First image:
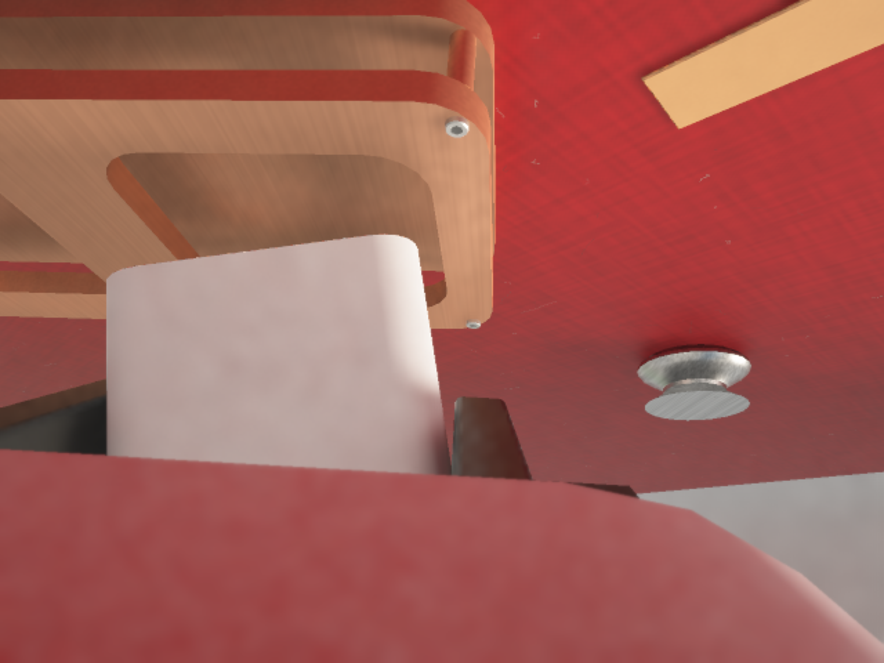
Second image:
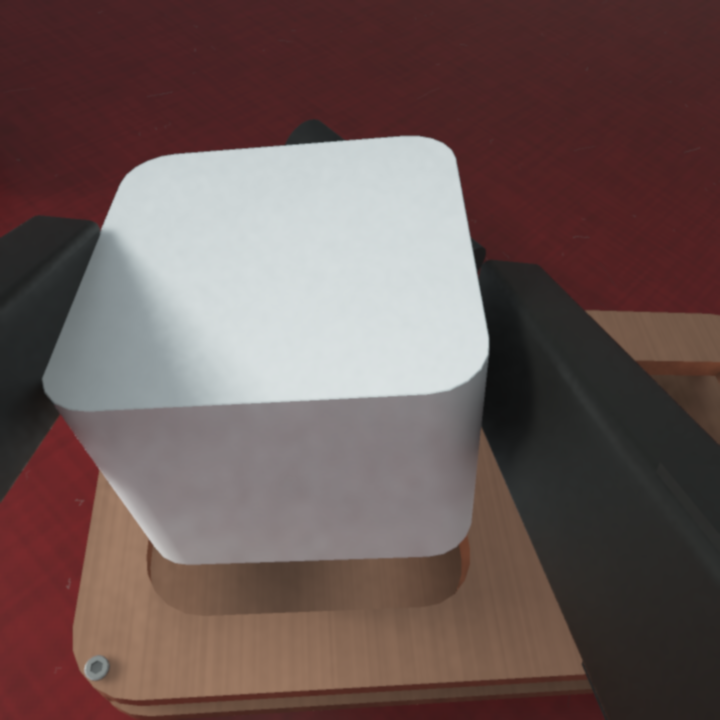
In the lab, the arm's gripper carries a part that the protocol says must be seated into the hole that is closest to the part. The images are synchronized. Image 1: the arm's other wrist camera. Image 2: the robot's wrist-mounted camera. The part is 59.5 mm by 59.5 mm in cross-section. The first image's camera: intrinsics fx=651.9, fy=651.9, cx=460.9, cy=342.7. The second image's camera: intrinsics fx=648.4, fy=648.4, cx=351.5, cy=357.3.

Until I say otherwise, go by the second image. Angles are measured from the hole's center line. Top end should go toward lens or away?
toward
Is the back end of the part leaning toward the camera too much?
No
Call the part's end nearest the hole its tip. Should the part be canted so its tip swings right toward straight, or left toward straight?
Left
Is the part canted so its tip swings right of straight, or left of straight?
Right
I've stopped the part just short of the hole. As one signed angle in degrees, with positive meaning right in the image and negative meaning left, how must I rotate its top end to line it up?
13°
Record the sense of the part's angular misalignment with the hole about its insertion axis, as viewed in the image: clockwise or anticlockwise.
clockwise
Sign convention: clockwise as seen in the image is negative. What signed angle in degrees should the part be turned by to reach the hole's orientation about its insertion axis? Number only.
5
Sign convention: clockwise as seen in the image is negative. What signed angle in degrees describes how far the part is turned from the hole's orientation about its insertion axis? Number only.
-5
